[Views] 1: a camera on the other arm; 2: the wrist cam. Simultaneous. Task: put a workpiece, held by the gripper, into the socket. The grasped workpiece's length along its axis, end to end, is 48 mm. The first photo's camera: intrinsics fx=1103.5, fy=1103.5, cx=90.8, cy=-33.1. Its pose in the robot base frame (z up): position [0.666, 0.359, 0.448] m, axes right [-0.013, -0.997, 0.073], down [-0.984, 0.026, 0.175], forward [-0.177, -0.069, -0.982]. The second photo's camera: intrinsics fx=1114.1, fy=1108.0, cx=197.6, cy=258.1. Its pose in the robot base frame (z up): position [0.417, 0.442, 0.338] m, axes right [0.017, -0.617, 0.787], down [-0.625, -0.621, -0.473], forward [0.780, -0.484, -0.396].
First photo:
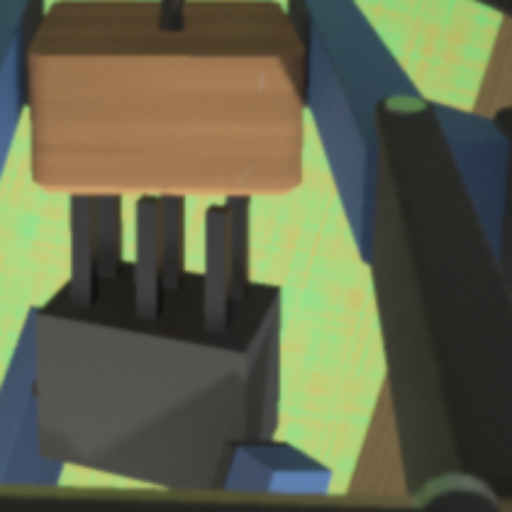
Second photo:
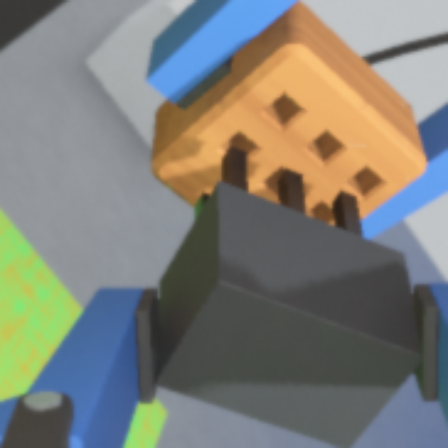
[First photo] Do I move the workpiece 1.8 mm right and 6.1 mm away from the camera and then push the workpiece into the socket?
Not yet. That move goes the wrong way. Turn the workpiece 19 degrees clockwise, as seen from its back end. Move the workpiece 1.8 mm right and 6.1 mm towards the camera. Then push it straight in.
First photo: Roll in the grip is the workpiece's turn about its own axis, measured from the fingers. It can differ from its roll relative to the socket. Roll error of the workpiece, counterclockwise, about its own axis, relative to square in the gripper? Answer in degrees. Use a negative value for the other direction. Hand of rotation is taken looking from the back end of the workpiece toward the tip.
-29
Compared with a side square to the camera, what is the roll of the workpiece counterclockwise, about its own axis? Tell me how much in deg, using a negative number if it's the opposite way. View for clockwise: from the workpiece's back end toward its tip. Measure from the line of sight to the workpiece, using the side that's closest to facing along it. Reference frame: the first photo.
19
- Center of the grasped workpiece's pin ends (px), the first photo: (160, 186)
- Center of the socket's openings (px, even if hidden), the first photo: (171, 157)
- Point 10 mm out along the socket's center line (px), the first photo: (171, 214)
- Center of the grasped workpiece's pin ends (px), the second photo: (275, 200)
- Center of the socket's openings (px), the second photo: (302, 166)
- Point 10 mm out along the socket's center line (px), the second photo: (305, 195)
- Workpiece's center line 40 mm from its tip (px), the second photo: (285, 338)
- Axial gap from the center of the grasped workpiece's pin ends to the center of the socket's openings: 7.4 mm
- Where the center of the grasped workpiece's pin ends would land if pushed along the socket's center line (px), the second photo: (273, 179)
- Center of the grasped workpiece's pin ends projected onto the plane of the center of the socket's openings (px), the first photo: (160, 145)
